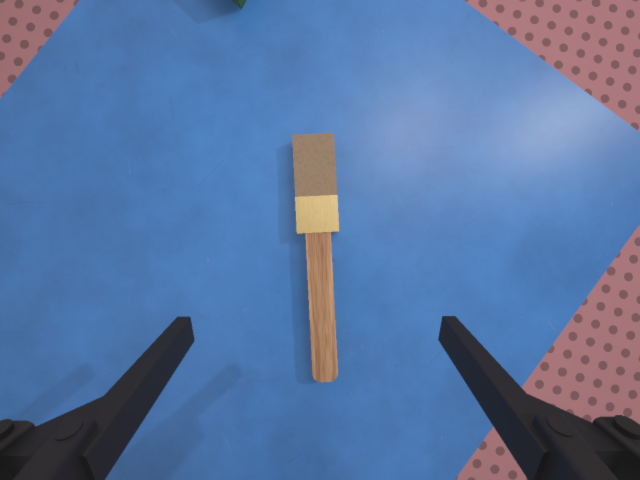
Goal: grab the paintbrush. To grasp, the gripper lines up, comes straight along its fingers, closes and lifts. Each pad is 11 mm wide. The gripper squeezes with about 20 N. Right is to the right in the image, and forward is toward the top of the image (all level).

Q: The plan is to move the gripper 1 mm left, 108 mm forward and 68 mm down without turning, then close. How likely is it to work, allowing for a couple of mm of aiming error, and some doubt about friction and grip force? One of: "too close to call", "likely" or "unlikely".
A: unlikely

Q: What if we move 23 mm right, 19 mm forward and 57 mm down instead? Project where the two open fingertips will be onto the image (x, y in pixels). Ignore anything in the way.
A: (275, 267) and (433, 267)

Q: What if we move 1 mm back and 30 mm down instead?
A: (220, 312) and (412, 312)
